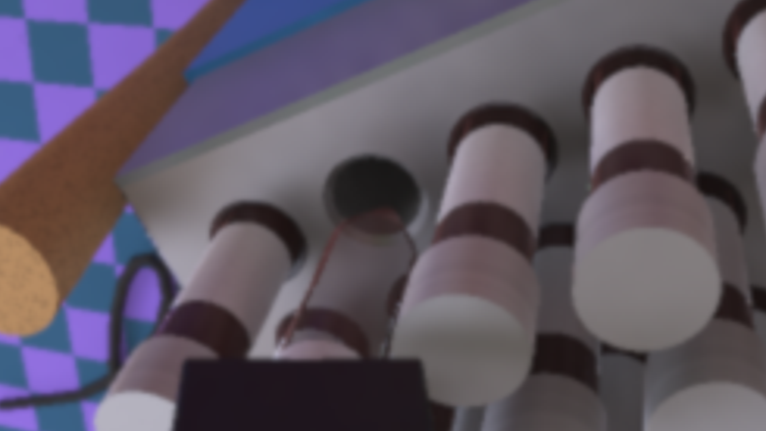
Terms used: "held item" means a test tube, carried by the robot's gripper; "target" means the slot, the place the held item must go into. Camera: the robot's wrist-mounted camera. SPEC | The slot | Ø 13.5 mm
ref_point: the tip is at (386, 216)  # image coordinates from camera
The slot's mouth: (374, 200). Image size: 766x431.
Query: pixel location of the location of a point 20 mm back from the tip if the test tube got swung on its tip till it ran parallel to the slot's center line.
(358, 292)
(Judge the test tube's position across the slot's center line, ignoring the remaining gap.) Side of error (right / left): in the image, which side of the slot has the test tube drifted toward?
Right
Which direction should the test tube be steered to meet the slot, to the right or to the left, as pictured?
It should be steered to the left.
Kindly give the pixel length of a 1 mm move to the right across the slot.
6.8
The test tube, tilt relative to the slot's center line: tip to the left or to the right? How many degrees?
0 deg
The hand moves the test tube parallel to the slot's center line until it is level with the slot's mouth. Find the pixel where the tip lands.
(389, 207)
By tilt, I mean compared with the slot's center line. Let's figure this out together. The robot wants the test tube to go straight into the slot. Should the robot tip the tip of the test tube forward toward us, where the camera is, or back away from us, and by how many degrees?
Forward toward us, 2 degrees.
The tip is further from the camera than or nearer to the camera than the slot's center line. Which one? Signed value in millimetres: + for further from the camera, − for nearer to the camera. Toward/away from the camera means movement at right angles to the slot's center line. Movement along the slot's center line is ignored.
+0.2
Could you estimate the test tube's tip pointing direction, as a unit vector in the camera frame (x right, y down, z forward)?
[0.23, -0.32, 0.92]
